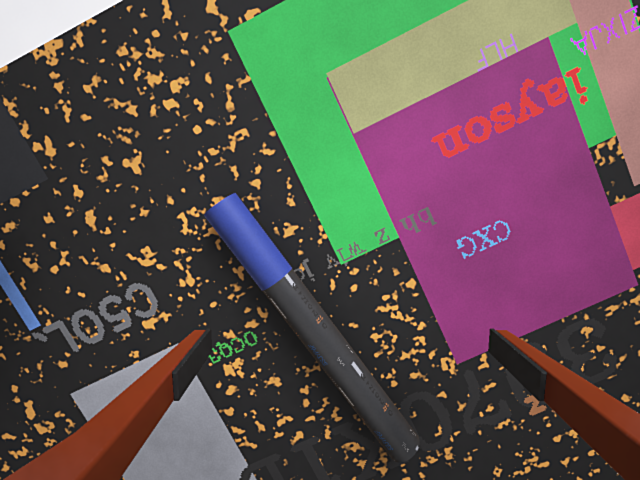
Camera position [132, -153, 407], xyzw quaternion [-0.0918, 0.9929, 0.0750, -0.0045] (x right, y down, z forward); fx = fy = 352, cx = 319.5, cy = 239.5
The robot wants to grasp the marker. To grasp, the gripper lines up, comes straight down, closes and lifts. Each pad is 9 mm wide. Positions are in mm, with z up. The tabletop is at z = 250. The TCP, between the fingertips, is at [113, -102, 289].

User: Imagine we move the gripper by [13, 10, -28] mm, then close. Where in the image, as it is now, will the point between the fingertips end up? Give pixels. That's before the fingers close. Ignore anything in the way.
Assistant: [311, 328]

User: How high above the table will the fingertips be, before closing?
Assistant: 12 mm

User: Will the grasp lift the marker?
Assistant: No
